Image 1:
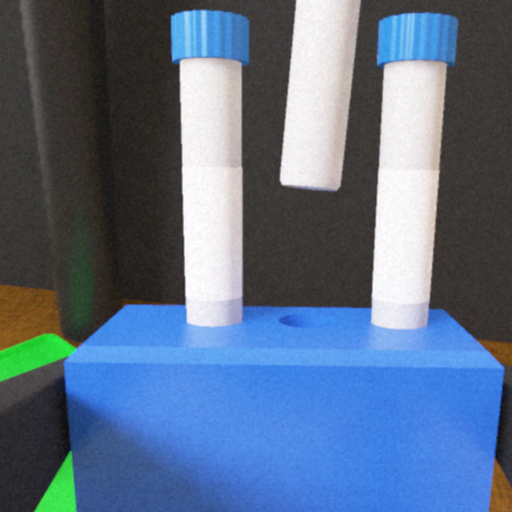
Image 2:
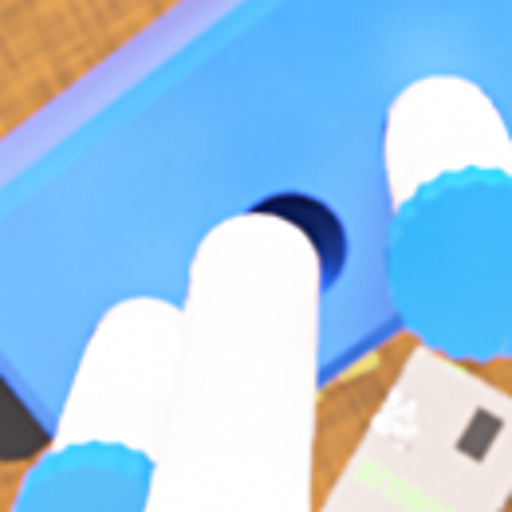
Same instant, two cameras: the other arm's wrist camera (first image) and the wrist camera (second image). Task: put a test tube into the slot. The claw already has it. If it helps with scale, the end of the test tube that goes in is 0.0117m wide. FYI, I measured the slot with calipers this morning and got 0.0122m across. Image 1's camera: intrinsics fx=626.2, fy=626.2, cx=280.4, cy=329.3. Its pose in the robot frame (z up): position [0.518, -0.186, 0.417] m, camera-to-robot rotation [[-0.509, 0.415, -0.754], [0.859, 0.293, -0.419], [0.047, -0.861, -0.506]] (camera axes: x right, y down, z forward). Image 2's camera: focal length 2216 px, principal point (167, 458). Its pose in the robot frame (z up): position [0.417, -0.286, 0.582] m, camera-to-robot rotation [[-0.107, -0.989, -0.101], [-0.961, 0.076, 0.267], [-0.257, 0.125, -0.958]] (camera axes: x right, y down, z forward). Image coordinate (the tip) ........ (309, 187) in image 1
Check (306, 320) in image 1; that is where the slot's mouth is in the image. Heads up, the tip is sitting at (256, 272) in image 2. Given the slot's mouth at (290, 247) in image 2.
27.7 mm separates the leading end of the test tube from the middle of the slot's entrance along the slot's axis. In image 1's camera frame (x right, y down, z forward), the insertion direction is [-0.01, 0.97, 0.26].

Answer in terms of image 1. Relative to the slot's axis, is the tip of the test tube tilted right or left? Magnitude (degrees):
5 degrees left
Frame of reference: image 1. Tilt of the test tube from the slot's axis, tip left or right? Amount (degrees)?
5 degrees left
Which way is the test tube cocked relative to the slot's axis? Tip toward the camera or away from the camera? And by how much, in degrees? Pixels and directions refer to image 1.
5 degrees toward
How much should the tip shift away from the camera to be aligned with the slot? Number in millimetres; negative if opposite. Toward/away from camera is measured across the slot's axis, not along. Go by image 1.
5
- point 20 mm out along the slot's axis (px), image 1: (309, 225)
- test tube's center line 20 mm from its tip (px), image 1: (320, 79)
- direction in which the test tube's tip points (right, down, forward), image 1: [-0.10, 0.98, 0.17]
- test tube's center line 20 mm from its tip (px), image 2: (247, 356)
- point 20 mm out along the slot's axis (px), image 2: (287, 295)
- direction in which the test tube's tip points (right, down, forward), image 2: [0.08, -0.43, 0.90]
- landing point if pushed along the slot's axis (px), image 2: (263, 209)
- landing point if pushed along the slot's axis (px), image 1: (306, 326)
